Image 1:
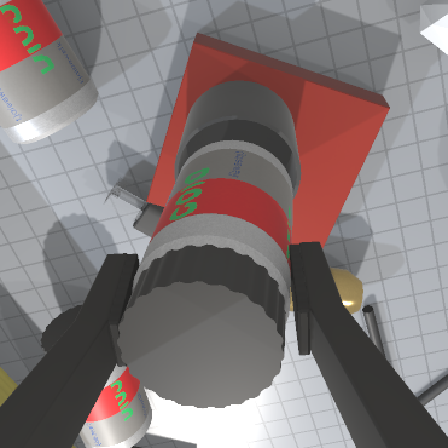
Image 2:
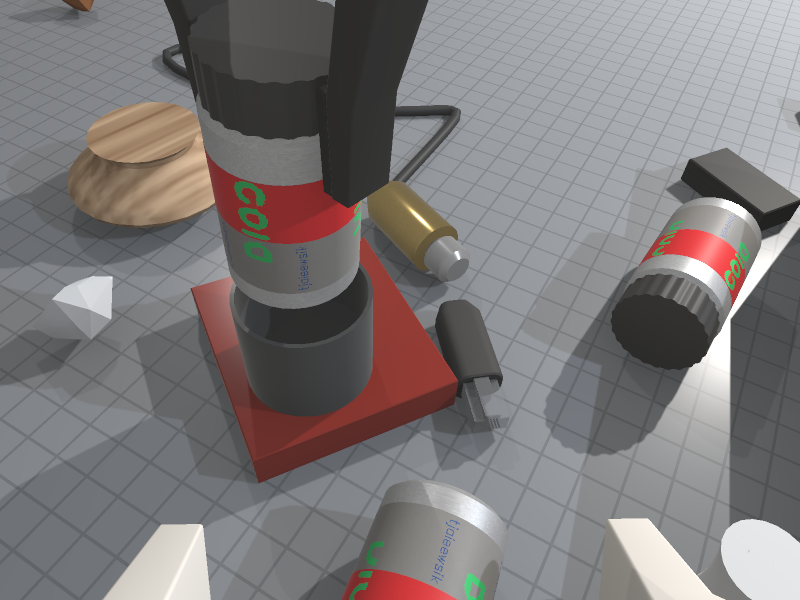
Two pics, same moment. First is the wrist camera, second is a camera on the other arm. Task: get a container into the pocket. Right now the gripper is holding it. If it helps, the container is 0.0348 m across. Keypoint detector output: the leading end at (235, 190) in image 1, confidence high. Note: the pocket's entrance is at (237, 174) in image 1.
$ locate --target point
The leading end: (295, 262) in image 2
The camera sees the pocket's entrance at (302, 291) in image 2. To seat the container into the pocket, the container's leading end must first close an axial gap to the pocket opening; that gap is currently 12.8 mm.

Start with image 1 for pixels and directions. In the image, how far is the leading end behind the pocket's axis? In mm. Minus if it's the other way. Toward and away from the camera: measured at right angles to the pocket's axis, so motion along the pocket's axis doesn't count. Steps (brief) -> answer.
Image 1: leading end at (235, 190), pocket at (237, 174)
Image 2: leading end at (295, 262), pocket at (302, 291)
Let g be the gap along the axis, d the offset away from image 1's camera, and s the offset to the right in image 1
s ≈ -0.4 mm
In image 1 it looks 4.8 mm out along the axis: 0.47 g + 0.88 d = 4.8
In image 2 it looks 8.1 mm out along the axis: 0.69 g + 0.36 d + 0.63 s = 8.1
Solving: g = 12.8 mm, d = -1.4 mm
Final answer: -1.4

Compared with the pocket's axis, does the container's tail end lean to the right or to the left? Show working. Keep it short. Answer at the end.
Leading end at (235, 190)
50 mm back along its center line: (211, 299)
If it were straight, that would be at (228, 302)
The difference has a component of 17.1 px to the left
At about 4.53 px/mm, that's 17.1 / 4.53 = 3.8 mm
Its tail end leans asin(3.8 / 50) = 4° that way, so its leading end points to the right
Final answer: Left

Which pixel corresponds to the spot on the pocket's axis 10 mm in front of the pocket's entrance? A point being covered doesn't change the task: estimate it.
(236, 190)

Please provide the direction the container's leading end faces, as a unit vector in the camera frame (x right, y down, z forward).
[0.07, -0.44, 0.90]

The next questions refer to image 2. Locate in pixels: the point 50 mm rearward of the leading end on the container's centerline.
(282, 103)

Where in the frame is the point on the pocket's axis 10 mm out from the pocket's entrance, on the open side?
(299, 267)

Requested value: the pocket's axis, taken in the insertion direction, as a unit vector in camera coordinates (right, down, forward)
[-0.03, 0.68, 0.74]

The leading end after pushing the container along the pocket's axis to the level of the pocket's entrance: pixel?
(299, 294)

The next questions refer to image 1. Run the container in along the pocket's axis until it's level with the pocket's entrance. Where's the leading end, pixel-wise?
(236, 171)

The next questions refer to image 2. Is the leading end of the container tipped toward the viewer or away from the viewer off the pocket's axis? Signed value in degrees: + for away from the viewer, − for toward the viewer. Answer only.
4
